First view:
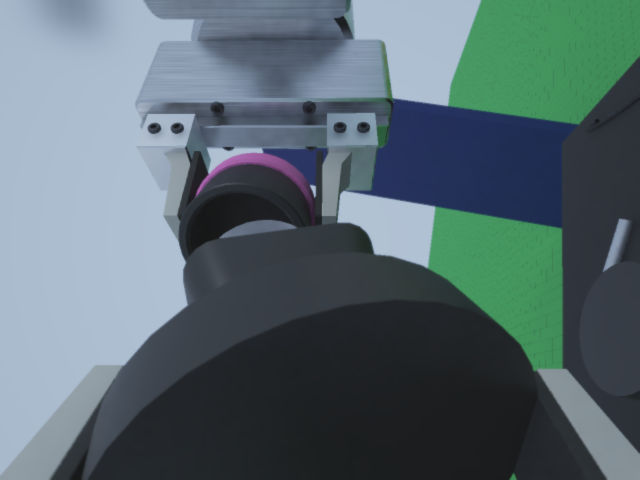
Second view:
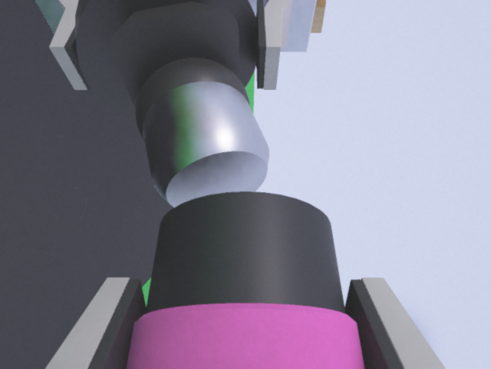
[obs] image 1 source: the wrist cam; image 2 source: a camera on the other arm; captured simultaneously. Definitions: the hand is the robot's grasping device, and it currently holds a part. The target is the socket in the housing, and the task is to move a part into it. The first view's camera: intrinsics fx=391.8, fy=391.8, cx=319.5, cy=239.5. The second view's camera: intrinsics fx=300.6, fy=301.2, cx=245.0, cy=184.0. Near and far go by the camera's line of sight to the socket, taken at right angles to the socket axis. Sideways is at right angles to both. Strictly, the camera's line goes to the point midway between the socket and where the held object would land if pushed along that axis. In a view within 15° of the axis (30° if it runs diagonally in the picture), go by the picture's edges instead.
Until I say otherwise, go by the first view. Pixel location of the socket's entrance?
[243, 245]

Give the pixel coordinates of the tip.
[259, 268]

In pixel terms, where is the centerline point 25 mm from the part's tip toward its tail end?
[280, 327]

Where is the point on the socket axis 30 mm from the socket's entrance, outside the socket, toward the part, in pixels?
[216, 308]

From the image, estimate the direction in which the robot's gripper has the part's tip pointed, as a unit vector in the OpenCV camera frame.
[-0.30, -0.41, 0.86]

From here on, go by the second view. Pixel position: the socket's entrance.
[245, 233]

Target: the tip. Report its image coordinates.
[218, 185]

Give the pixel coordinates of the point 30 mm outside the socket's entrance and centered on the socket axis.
[245, 131]

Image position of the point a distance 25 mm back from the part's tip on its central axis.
[195, 115]

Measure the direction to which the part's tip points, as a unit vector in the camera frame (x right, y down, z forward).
[0.32, 0.81, -0.50]

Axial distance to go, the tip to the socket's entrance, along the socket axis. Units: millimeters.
12.5 mm

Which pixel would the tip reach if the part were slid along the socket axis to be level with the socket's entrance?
[216, 233]

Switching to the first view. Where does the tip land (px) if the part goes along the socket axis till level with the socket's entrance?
[266, 245]

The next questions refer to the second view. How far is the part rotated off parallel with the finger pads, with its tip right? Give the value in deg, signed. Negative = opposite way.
18.5

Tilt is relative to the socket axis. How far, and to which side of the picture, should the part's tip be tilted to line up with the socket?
18.5° to the left

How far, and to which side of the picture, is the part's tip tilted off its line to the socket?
18.5° to the right
